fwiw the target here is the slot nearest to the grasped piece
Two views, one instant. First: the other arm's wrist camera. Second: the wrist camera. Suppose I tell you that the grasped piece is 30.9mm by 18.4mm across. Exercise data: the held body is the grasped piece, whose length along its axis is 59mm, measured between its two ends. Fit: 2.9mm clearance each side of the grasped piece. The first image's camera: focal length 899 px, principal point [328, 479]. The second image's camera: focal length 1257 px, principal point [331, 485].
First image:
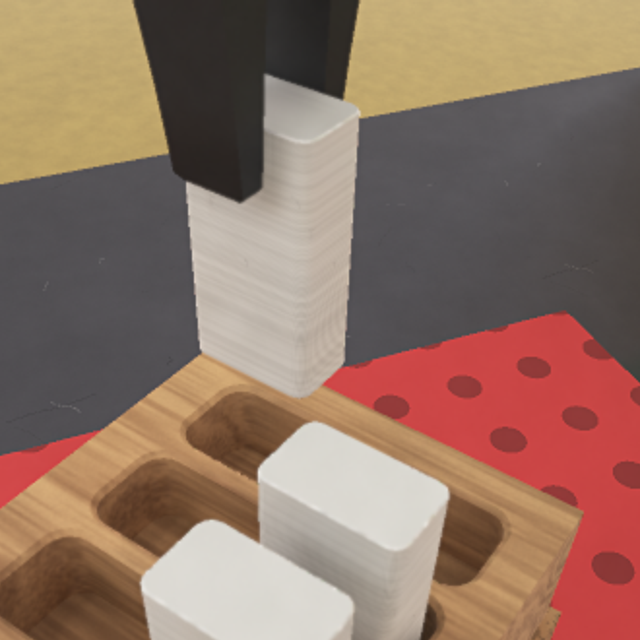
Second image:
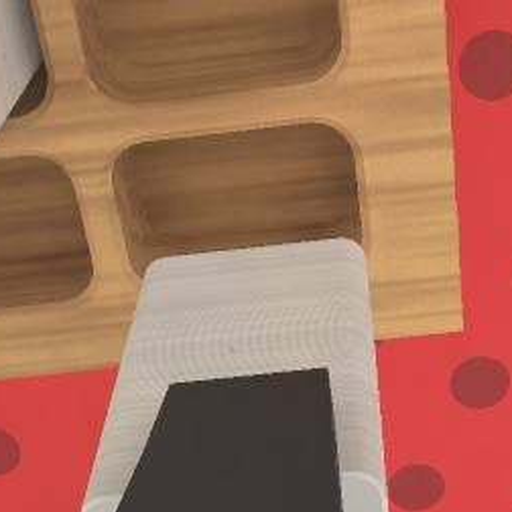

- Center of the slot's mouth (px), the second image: [238, 212]
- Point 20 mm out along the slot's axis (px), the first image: [264, 373]
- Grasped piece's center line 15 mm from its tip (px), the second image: [256, 356]
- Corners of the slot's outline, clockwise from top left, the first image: [174, 433], [237, 381], [356, 441], [298, 501]
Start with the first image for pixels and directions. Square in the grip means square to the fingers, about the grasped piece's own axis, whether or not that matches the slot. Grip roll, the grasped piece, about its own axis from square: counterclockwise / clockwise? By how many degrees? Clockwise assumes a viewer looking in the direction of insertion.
0°
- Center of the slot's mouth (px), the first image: [265, 437]
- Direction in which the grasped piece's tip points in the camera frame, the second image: [-0.01, -0.56, 0.83]
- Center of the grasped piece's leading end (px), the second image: [261, 306]
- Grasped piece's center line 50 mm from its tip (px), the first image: [269, 149]
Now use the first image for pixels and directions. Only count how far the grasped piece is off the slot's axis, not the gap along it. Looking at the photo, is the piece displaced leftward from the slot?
No
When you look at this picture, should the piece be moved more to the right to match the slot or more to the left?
left
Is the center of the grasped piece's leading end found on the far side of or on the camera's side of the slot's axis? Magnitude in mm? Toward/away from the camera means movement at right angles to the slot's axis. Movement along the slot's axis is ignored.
Far side, 7 mm
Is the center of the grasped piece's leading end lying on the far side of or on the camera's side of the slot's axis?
Far side
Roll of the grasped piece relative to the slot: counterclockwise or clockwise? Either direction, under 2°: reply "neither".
neither
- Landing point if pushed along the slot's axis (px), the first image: [271, 417]
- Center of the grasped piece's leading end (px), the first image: [271, 354]
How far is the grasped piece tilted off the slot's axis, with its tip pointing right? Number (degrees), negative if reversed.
0
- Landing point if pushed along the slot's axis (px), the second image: [265, 250]
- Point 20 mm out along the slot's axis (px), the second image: [231, 267]
